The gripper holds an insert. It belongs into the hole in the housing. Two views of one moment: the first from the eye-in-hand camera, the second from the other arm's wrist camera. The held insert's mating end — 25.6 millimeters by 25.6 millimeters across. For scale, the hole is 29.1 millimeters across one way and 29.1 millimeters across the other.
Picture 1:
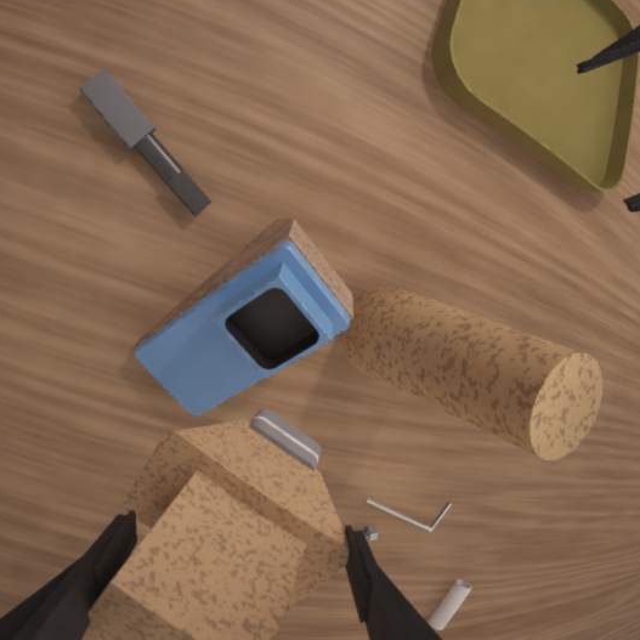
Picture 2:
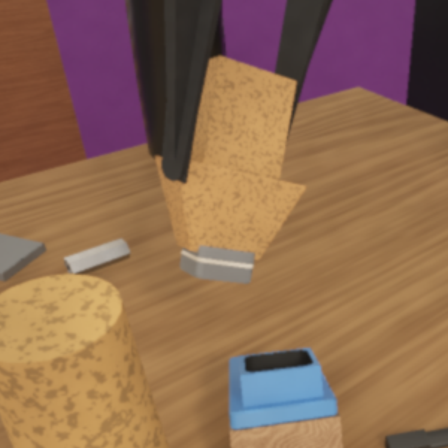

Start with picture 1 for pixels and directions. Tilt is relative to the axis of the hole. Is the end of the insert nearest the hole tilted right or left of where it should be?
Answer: right

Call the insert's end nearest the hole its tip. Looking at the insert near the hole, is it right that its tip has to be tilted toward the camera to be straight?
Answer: Yes

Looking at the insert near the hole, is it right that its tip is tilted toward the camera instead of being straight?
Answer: No

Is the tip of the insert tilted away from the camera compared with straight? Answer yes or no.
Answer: yes

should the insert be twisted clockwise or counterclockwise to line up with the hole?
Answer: clockwise

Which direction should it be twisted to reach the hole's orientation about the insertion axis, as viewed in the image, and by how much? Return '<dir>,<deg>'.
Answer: clockwise,21

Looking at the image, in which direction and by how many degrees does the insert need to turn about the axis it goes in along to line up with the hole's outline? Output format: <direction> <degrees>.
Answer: clockwise 21

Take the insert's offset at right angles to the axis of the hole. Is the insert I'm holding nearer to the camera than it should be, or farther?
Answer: It's farther than it should be.

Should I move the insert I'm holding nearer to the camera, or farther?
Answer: I should move it nearer.

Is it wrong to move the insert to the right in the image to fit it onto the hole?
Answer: Yes

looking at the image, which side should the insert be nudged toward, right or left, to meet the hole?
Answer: left

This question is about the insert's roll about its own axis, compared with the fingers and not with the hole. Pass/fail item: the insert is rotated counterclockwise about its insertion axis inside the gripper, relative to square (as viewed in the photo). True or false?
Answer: False
